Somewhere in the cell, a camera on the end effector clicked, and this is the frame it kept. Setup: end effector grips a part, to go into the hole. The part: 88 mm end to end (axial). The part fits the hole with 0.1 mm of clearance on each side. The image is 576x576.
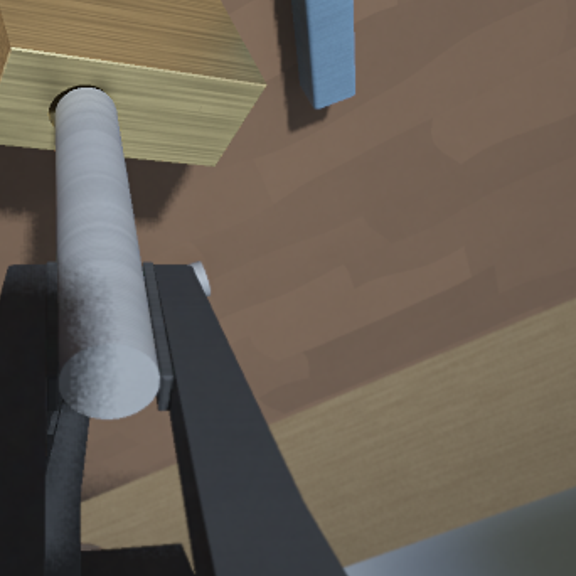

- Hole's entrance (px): [79, 109]
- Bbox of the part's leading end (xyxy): [54, 87, 116, 144]
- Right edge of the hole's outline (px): [108, 99]
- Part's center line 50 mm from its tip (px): [96, 236]
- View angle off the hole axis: 44°
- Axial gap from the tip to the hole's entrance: 2.7 mm
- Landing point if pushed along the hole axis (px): [83, 108]
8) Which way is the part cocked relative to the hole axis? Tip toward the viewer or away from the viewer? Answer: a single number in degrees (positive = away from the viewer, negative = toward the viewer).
20
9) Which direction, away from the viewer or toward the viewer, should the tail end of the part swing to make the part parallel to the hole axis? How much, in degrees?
Away, 20°
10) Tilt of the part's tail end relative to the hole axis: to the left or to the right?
Left
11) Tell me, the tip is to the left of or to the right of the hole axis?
Right
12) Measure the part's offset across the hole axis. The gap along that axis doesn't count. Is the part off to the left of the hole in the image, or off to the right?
It's off to the right.
